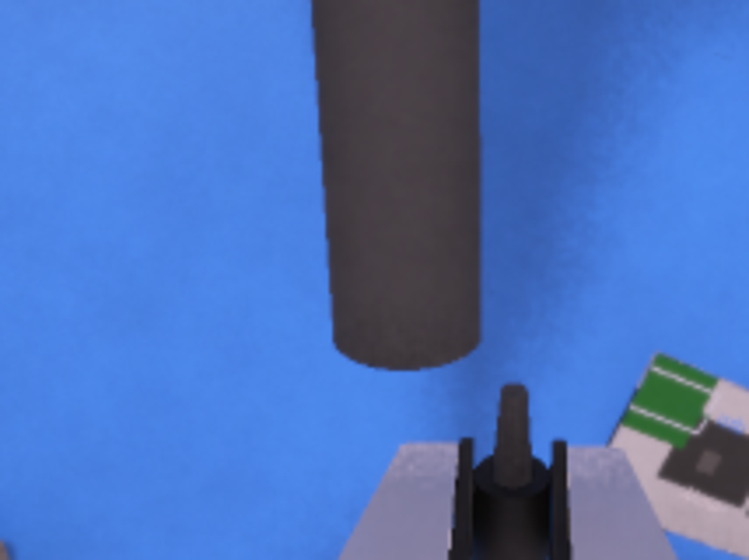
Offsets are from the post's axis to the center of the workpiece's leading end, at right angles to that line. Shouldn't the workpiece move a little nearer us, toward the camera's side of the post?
No
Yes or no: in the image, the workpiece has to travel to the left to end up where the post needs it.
No
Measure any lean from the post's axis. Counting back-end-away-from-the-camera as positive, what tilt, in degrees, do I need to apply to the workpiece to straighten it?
-8 degrees
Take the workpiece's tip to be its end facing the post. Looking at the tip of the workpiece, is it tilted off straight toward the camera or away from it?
Toward
